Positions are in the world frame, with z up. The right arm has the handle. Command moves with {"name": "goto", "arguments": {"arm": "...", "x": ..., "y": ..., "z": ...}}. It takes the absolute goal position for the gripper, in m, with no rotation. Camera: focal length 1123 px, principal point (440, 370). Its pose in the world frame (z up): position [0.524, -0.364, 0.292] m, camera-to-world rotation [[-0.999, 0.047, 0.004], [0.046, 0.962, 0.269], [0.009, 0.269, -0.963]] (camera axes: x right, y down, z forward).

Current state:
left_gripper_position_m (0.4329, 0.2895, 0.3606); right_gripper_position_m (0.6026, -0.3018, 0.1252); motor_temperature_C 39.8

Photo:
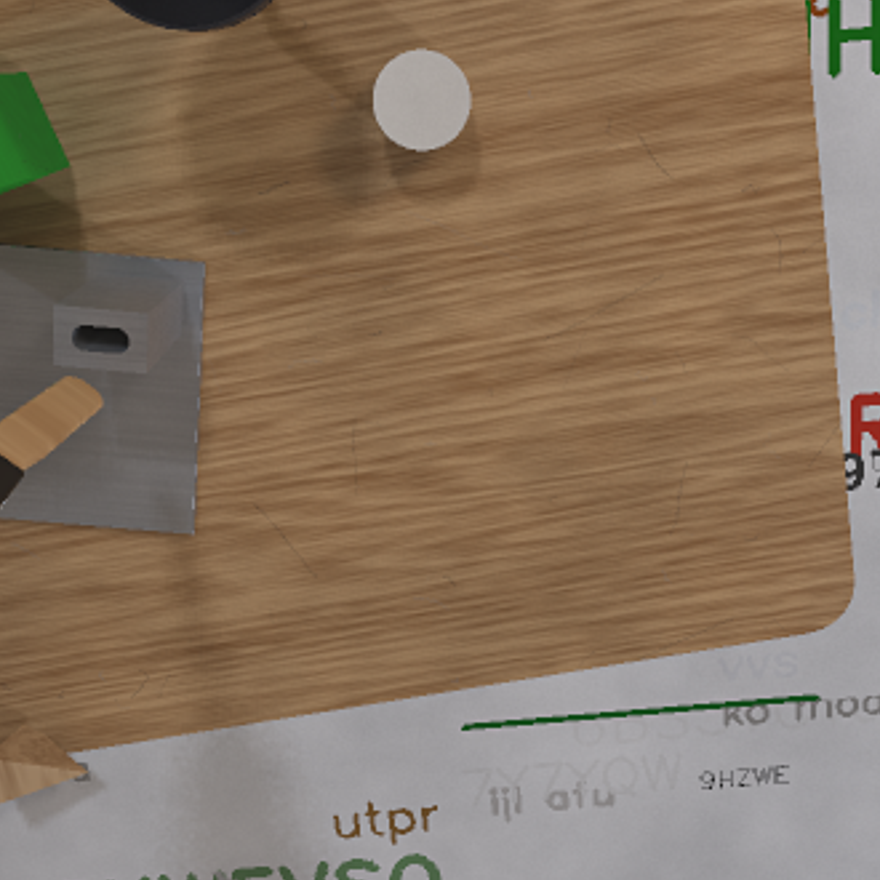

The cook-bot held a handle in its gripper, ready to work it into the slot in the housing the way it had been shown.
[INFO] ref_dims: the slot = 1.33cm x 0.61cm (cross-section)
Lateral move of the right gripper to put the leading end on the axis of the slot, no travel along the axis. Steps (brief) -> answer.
Now at (0.6026, -0.3018, 0.1252)
Move by (-0.0011, -0.0087, 0.0000)
x: 0.6026 - 0.0011 = 0.6015
y: -0.3018 - 0.0087 = -0.3105
z: 0.1252 + 0.0000 = 0.1252
So: {"name": "goto", "arguments": {"arm": "right", "x": 0.6015, "y": -0.3105, "z": 0.1252}}
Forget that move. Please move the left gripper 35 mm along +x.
{"name": "goto", "arguments": {"arm": "left", "x": 0.4679, "y": 0.2895, "z": 0.3606}}
